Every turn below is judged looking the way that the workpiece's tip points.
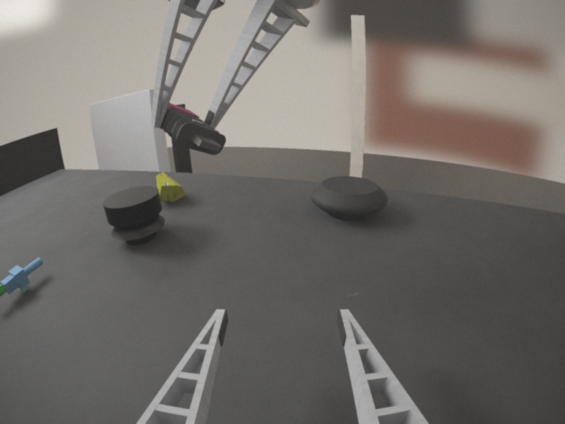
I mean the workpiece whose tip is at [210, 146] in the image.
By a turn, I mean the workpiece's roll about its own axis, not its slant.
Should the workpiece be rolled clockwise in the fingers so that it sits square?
yes
